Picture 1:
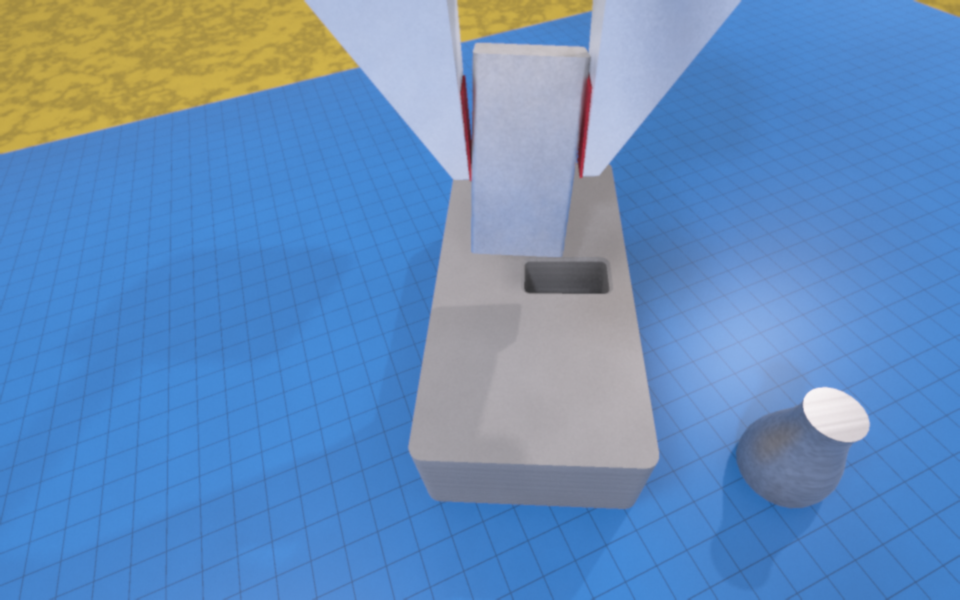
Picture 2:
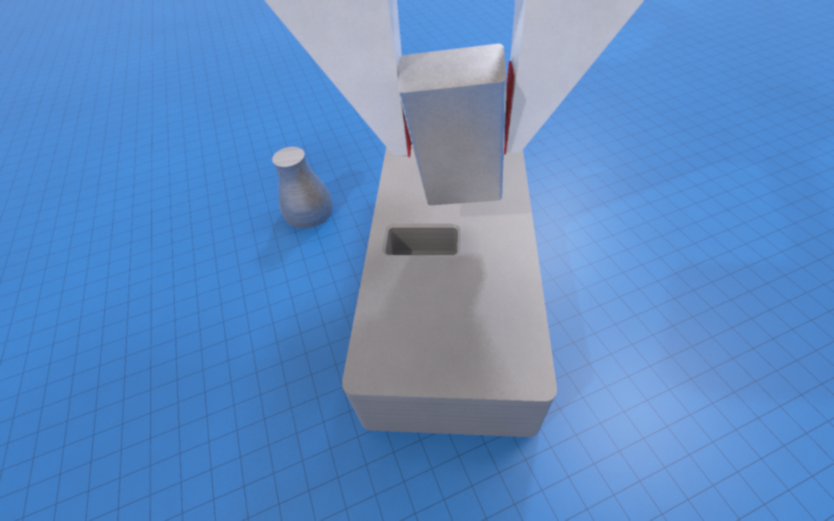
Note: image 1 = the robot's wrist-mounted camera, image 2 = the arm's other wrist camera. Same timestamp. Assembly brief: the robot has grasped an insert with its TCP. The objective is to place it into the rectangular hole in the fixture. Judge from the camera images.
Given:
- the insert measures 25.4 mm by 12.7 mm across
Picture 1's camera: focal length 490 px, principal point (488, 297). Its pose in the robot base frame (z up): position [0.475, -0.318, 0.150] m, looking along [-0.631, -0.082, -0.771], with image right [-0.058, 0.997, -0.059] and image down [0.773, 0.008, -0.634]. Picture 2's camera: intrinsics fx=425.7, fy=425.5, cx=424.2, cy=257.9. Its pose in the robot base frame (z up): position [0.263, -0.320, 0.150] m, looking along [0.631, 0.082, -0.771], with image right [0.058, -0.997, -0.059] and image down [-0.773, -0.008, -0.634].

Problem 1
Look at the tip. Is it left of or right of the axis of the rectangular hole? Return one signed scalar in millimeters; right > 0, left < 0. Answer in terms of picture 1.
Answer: -15

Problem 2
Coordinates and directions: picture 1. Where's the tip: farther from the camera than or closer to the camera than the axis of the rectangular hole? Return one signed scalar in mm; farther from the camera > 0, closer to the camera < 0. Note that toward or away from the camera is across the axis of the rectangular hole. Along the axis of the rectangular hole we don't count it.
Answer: -7

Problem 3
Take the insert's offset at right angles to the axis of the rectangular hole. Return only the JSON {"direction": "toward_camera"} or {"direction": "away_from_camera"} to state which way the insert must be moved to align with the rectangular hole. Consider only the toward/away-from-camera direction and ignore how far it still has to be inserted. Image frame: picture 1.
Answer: {"direction": "away_from_camera"}

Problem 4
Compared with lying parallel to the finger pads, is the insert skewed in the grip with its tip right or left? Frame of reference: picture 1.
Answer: Left

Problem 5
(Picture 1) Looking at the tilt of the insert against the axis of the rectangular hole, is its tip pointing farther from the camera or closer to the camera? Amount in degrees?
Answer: 14° closer

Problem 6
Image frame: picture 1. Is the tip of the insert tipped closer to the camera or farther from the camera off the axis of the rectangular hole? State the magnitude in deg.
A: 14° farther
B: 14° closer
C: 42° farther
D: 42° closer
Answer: B
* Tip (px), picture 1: (516, 243)
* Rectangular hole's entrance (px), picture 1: (566, 275)
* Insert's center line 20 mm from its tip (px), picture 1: (521, 176)
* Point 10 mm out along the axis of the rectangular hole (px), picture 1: (568, 253)
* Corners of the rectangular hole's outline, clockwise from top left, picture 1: (524, 259), (606, 259), (610, 292), (524, 291)
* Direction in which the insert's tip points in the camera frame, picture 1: [-0.03, 0.80, 0.60]
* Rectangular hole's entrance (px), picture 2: (421, 239)
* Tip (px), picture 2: (463, 187)
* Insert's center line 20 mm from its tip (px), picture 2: (459, 149)
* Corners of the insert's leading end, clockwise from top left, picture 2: (427, 175), (499, 169), (502, 200), (426, 205)
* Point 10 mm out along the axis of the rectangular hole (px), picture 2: (419, 220)
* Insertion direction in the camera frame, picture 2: [0.06, 0.63, 0.77]
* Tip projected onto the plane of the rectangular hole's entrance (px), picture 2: (463, 227)
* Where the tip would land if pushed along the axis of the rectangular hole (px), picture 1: (517, 289)

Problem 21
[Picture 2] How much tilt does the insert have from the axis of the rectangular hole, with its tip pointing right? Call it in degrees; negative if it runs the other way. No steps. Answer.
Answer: 5
